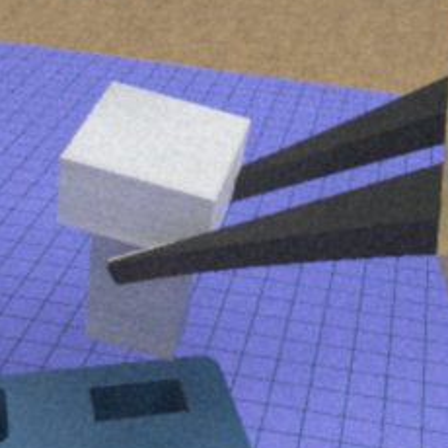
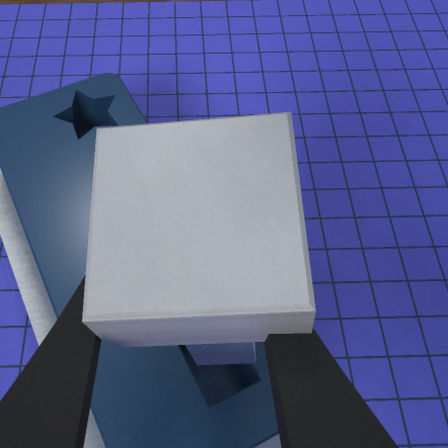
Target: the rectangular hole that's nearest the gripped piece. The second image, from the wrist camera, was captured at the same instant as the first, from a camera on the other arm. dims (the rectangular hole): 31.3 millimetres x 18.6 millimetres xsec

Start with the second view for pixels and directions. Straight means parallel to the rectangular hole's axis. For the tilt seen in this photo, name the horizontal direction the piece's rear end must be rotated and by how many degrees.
Right, 7°

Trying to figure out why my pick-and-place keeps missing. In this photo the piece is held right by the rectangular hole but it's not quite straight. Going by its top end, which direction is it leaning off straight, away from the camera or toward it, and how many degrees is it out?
Toward the camera, 9°

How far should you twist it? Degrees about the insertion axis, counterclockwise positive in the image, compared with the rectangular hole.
+26

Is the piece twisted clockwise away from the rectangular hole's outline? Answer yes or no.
Yes

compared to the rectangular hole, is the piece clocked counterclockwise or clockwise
clockwise

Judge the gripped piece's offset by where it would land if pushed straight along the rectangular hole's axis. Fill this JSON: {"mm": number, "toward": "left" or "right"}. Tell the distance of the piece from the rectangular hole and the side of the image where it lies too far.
{"mm": 2, "toward": "right"}

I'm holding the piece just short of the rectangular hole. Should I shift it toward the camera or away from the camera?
I should shift it toward the camera.

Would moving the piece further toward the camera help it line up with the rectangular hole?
Yes
